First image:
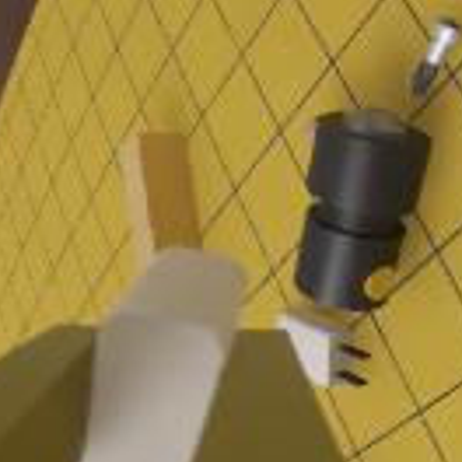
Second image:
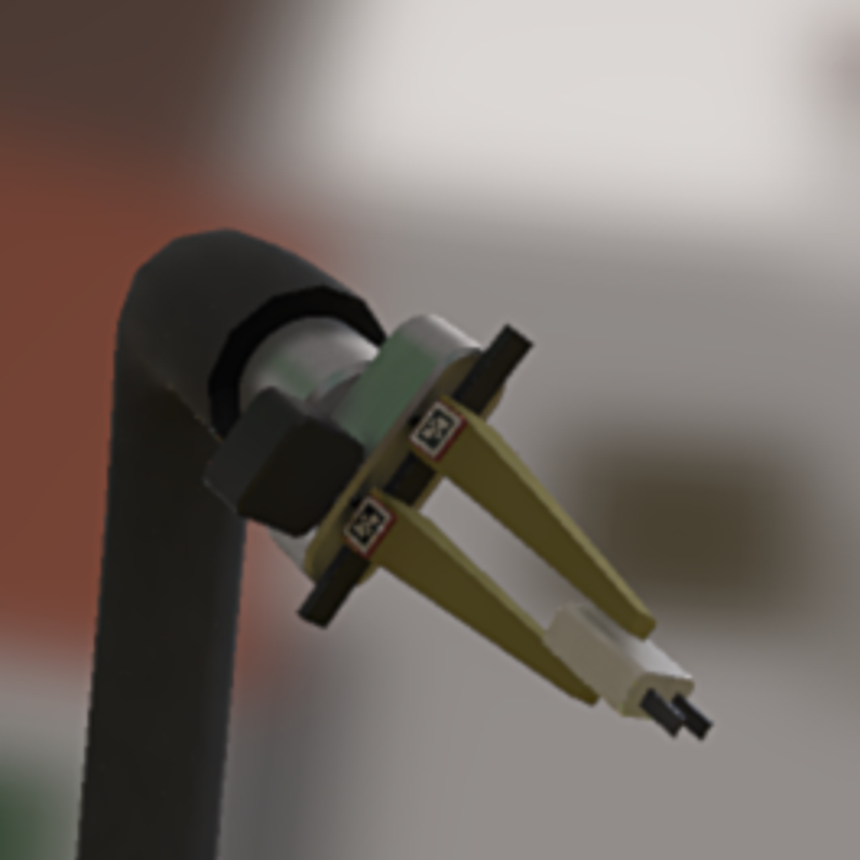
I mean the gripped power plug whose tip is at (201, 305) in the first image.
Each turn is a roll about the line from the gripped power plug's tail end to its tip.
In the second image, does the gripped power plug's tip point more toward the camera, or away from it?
Toward
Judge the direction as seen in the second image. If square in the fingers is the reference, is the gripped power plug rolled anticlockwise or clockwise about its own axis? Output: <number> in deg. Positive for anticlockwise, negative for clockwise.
+12
